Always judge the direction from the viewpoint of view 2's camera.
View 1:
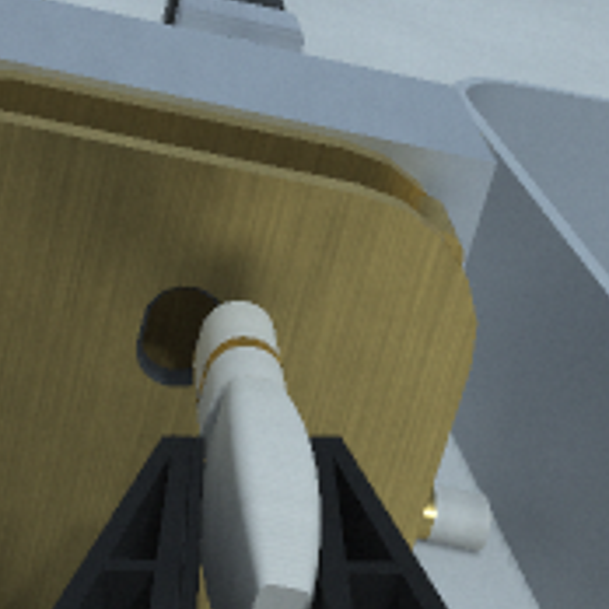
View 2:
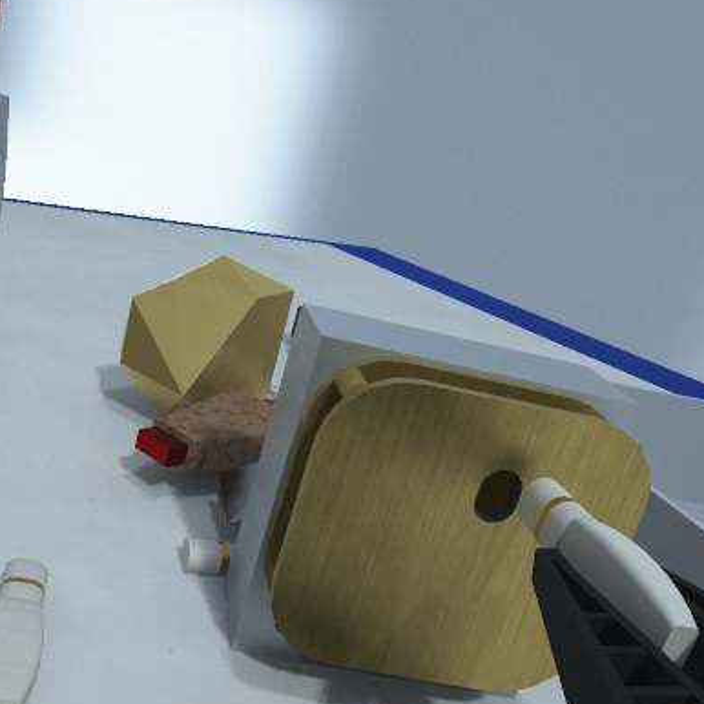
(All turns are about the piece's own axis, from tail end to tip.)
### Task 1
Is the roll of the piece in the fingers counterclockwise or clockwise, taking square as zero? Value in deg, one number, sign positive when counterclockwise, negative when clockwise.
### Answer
-15
